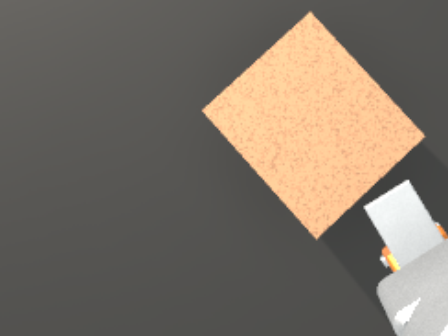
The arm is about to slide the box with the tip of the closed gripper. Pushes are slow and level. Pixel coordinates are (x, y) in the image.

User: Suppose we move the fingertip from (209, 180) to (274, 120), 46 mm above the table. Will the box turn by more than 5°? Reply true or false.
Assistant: true
